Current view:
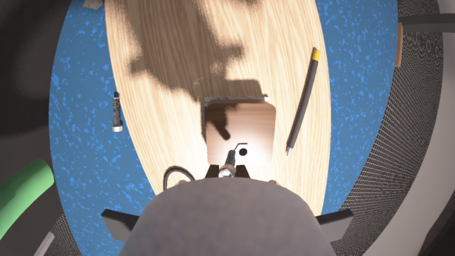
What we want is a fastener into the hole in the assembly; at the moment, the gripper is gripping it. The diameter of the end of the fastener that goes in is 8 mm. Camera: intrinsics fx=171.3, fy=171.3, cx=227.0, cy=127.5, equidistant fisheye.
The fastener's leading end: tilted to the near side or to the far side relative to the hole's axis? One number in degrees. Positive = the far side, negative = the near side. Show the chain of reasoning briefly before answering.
Leading end at (232, 153)
30 mm back along its center line: (228, 170)
If it were straight, that would be at (237, 171)
The difference has a component of 2.7 px to the near side
At about 1.2 px/mm, that's 2.7 / 1.2 = 2.3 mm
Its back end leans asin(2.3 / 30) = 4° that way, so its leading end points to the far side
Answer: 4
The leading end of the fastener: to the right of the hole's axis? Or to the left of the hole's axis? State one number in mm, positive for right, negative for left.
-9.6
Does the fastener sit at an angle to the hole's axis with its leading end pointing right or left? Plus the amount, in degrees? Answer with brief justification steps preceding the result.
Leading end at (232, 153)
30 mm back along its center line: (228, 170)
If it were straight, that would be at (237, 171)
The difference has a component of 8.3 px left
At about 1.42 px/mm, that's 8.3 / 1.42 = 5.8 mm
Its back end leans asin(5.8 / 30) = 11° that way, so its leading end points right
Answer: right, 11 degrees
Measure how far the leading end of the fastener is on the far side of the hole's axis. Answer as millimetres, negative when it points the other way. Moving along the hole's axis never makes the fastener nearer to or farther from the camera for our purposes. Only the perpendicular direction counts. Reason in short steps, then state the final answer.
Leading end at (232, 153), hole at (243, 152)
Gap along the axis ≈ 13.9 mm
Pushed straight in, it lands at (230, 147)
Its miss has a component of 8.5 px to the near side
Scale that way ≈ 0.95 px/mm
Offset = 8.5 / 0.95 = 8.9 mm
Answer: -8.9
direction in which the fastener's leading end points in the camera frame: [0.13, -0.27, 0.95]
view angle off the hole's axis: 27 degrees
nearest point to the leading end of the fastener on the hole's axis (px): (245, 158)
